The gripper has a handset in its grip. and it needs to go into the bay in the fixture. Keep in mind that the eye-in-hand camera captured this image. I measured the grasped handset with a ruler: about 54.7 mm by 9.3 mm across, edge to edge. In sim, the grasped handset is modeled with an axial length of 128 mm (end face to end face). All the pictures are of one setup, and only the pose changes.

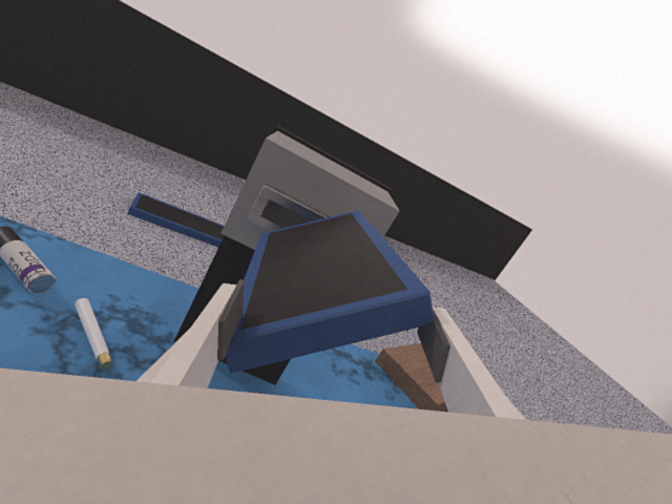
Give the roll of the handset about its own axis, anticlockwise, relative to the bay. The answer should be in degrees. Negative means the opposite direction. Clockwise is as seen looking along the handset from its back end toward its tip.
41
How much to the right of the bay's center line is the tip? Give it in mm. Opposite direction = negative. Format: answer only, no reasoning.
1.9
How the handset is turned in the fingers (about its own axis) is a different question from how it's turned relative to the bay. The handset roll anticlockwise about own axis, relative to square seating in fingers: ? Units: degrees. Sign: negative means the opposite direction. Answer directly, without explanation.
20
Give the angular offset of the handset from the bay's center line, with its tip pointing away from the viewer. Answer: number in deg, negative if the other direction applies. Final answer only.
6
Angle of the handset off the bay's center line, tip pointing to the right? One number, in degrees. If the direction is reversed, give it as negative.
-4
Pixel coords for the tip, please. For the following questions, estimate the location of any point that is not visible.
[312, 229]
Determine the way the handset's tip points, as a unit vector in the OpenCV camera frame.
[-0.09, -0.26, 0.96]

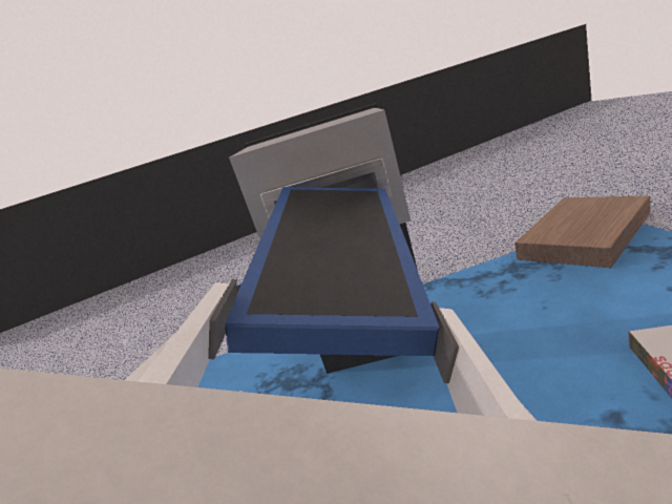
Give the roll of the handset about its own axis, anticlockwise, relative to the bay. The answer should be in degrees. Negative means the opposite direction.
-17
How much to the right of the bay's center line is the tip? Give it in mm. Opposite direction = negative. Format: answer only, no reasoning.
4.1
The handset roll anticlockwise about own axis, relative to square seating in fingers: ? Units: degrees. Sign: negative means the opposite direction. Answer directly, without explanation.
6
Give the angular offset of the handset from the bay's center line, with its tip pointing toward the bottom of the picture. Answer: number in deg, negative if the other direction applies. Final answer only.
-4
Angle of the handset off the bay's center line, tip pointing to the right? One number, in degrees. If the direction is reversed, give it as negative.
1
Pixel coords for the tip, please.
[334, 195]
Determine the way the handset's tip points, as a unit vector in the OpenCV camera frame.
[0.00, -0.42, 0.91]
